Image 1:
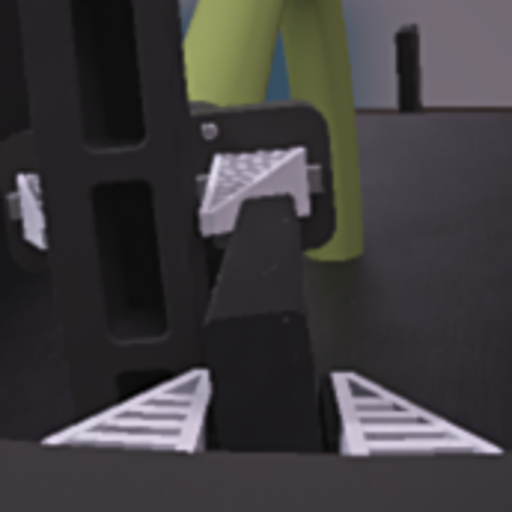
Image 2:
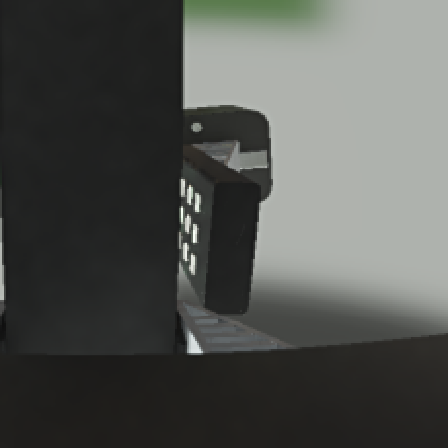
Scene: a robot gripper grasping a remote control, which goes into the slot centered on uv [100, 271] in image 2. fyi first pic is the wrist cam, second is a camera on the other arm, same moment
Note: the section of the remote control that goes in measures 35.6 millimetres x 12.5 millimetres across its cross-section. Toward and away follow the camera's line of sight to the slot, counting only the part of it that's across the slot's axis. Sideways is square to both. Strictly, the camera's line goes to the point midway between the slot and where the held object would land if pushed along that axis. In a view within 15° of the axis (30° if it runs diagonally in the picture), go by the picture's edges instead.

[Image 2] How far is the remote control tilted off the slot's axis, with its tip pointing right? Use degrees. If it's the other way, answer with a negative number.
0.0
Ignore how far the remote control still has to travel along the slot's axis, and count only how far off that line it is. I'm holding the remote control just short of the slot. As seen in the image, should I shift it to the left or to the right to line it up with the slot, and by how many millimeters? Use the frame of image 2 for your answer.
To the left, 33 mm
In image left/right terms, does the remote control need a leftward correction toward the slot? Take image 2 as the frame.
Yes
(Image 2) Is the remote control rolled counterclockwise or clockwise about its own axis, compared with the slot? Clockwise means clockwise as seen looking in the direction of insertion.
counterclockwise
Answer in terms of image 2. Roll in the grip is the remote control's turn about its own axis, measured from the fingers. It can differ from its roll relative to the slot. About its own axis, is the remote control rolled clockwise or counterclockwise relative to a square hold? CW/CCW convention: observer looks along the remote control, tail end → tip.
counterclockwise
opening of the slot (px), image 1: (129, 263)
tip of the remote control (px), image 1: (276, 272)
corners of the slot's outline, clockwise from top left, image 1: (88, 187), (150, 181), (169, 337), (109, 341)
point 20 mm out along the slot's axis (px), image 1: (112, 285)
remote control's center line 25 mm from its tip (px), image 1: (275, 302)
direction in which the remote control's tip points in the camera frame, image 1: [0.02, -0.17, 0.98]
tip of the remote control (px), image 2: (232, 250)
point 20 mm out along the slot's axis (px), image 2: (99, 248)
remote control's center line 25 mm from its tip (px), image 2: (212, 227)
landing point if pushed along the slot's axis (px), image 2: (235, 253)
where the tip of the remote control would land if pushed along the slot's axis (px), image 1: (276, 269)
